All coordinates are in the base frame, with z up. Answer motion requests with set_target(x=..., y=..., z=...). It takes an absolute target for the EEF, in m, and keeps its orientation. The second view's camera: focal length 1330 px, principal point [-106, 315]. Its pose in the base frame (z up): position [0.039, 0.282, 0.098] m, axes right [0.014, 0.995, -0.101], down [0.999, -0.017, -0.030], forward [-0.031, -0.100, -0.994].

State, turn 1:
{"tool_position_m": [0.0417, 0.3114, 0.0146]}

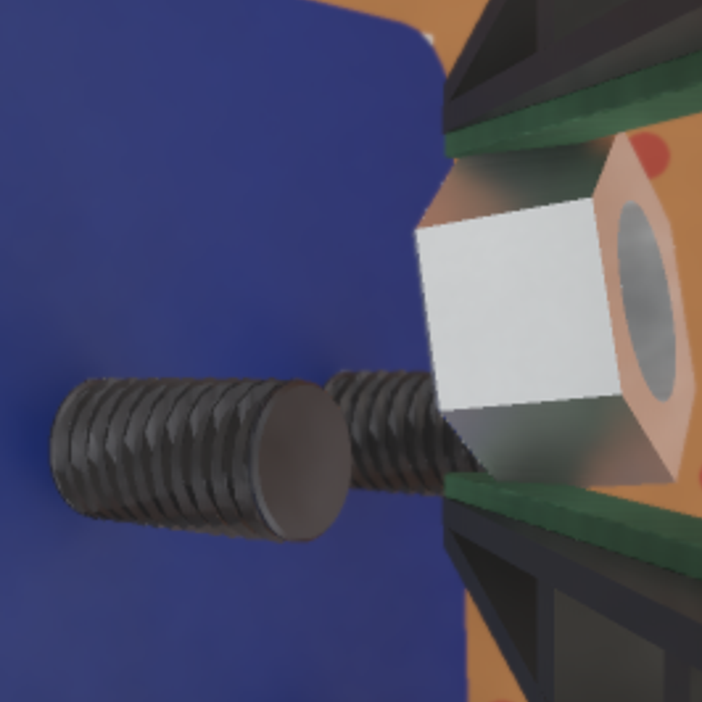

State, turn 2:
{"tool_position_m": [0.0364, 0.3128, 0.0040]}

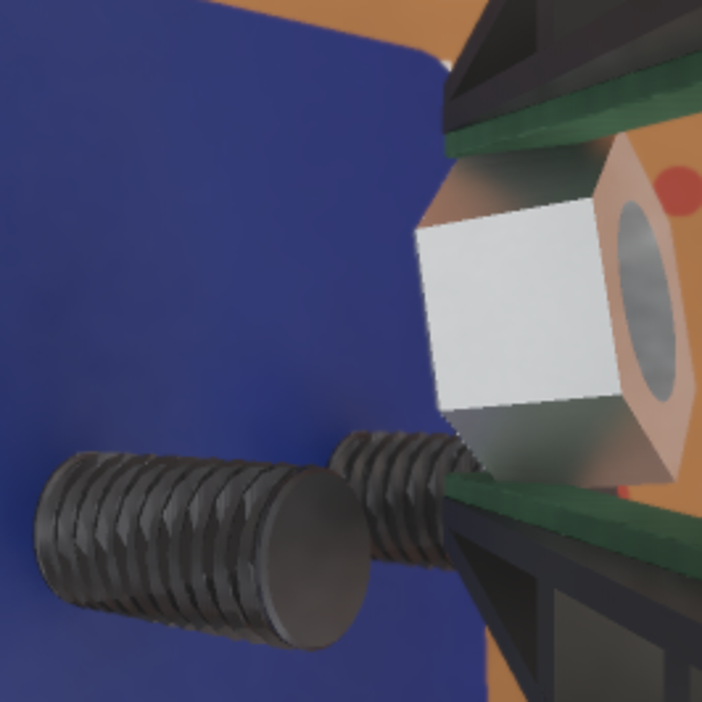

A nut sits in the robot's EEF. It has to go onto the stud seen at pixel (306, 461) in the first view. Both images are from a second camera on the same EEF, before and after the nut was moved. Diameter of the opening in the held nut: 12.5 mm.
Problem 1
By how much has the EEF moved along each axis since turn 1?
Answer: [-0.0053, 0.0014, -0.0106]

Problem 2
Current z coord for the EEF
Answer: 0.0040 m
